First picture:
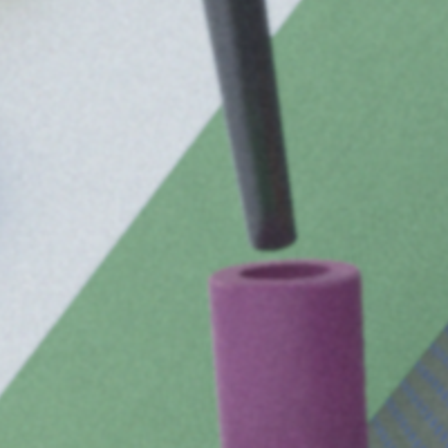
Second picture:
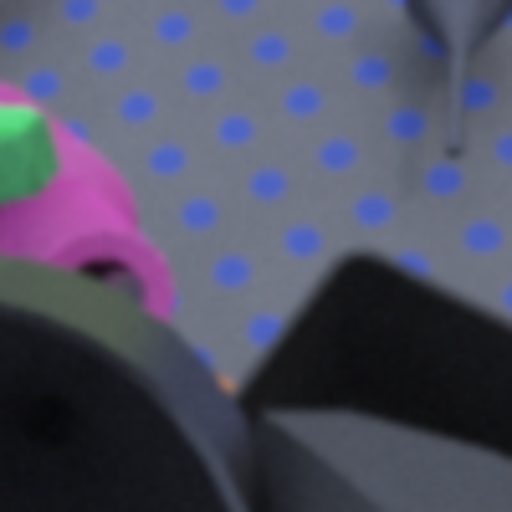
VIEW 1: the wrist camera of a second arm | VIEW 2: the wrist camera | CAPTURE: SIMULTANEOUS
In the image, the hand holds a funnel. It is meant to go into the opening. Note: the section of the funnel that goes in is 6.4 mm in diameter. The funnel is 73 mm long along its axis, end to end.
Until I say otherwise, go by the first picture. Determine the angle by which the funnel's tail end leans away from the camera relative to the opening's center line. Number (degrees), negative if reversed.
-20

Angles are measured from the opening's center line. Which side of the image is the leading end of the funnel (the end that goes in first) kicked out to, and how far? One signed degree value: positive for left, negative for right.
-5°

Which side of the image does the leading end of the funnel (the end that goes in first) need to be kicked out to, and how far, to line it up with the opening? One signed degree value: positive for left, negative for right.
5°

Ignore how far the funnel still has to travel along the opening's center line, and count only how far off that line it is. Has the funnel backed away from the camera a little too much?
Yes

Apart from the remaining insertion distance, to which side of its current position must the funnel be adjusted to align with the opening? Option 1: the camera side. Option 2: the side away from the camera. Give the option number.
1
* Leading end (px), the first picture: (273,239)
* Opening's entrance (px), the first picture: (284,271)
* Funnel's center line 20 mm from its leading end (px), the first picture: (242,49)
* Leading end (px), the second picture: (122,294)
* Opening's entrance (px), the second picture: (101,302)
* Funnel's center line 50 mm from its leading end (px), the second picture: (23,466)
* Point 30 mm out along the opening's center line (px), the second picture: (168,387)
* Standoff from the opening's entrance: 3 mm
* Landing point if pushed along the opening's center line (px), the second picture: (116,287)
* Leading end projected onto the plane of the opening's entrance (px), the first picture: (274,268)

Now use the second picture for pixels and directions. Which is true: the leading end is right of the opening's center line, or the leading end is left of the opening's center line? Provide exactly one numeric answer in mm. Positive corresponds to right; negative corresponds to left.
2

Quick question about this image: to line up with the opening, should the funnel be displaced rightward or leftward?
It should be displaced leftward.

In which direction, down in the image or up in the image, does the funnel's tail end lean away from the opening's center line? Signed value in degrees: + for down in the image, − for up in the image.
1

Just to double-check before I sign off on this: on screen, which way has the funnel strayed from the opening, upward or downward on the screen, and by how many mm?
Upward, 2 mm

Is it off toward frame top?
Yes
